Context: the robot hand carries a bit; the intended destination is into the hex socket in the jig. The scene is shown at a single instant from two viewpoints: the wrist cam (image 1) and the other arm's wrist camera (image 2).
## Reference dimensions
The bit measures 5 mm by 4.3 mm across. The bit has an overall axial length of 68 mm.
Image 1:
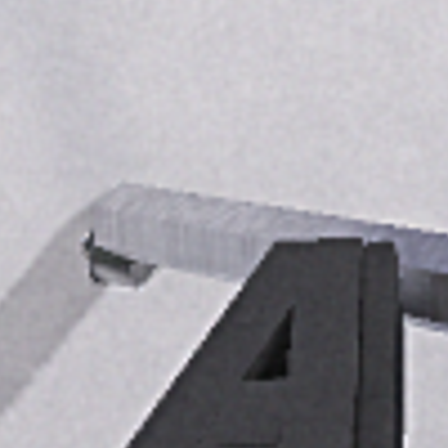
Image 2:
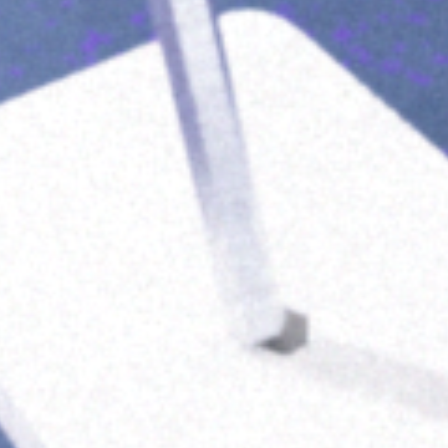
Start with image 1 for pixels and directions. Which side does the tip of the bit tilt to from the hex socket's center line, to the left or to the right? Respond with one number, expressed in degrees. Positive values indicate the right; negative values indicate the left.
-18.8
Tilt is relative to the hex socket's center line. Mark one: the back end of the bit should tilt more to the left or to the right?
left
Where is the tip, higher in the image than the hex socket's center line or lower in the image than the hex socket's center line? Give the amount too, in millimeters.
2.2 mm higher
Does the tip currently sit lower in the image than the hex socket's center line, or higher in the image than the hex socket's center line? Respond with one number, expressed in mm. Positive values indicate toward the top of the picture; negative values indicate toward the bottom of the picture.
2.2
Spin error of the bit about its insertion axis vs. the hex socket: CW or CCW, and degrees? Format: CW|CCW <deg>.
CW 14.1
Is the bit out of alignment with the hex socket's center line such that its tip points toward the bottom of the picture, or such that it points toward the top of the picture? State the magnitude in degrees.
5.6° down
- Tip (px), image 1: (122, 219)
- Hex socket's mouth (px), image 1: (126, 249)
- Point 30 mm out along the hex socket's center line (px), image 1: (189, 387)
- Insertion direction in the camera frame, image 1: [-0.31, -0.04, 0.95]
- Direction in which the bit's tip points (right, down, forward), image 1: [-0.60, 0.07, 0.80]
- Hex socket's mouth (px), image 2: (282, 328)
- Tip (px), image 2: (257, 330)
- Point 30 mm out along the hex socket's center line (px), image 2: (287, 34)
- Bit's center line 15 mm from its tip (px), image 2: (219, 163)
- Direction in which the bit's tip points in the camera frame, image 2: [0.21, 0.91, 0.35]
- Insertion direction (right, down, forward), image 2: [0.02, 0.79, 0.61]
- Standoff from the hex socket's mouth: 0.8 mm
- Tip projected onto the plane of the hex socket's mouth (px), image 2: (257, 337)
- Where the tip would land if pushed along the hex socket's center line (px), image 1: (121, 216)
